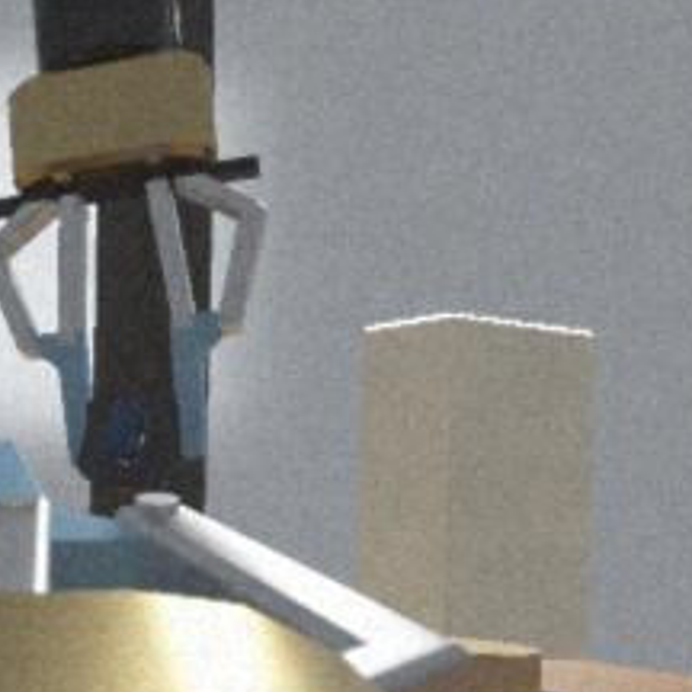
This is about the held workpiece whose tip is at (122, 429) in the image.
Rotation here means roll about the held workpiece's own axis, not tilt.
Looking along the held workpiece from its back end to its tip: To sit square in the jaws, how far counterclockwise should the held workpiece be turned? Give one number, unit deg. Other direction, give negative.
-16.8
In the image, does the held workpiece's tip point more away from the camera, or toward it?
toward
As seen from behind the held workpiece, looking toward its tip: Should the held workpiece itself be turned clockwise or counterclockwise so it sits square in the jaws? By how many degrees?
16.8° clockwise
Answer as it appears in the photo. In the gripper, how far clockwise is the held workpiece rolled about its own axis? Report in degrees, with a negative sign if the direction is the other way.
+16.8
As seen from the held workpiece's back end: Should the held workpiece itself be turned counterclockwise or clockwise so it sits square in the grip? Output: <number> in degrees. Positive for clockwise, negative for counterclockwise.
+16.8
